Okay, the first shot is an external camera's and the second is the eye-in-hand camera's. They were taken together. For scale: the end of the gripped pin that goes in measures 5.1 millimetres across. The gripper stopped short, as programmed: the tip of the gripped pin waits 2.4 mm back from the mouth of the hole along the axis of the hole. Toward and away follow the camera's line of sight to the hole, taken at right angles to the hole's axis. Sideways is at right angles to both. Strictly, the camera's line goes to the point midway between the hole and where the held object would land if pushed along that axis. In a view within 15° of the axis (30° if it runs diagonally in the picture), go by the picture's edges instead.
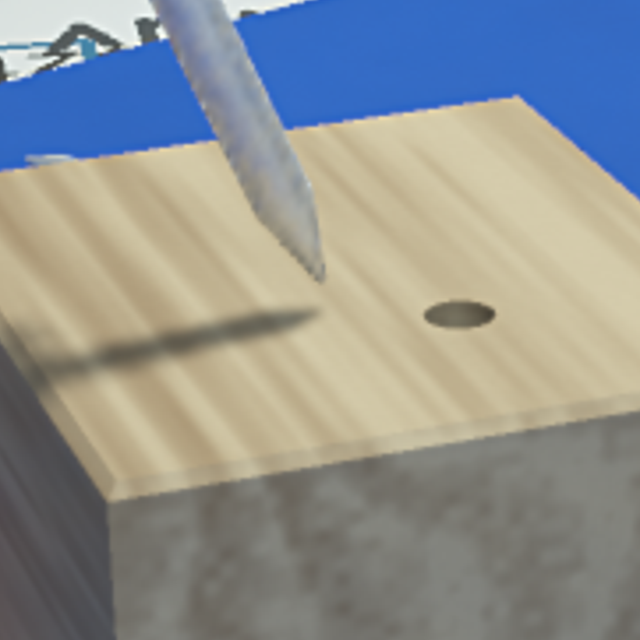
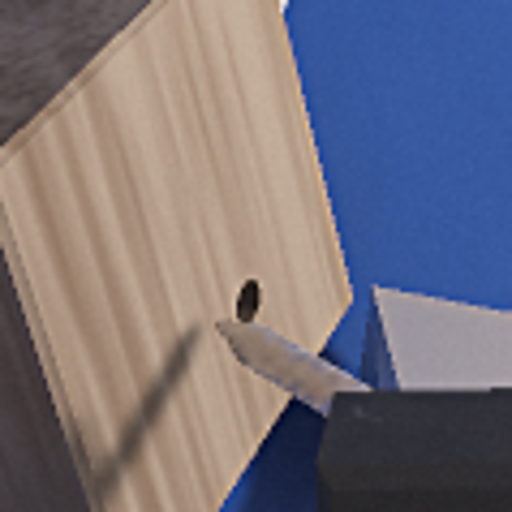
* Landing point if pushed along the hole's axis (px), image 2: (201, 320)

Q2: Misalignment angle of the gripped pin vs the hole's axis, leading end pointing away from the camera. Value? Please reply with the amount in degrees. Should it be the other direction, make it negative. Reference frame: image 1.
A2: 4
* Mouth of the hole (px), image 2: (248, 302)

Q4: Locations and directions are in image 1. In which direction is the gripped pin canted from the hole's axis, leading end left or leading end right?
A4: Right

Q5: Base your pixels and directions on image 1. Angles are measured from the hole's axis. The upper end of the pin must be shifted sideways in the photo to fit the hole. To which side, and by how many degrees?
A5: Right, 21°
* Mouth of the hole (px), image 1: (459, 314)
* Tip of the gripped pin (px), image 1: (322, 281)
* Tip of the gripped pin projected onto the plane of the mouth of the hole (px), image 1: (323, 308)

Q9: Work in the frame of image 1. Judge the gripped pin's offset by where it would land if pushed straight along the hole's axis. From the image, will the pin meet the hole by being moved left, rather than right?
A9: No

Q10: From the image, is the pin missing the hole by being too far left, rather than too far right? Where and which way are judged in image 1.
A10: Yes
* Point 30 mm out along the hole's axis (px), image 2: (447, 333)
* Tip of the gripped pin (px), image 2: (217, 323)
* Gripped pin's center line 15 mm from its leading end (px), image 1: (247, 128)
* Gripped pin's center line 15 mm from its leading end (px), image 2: (288, 365)
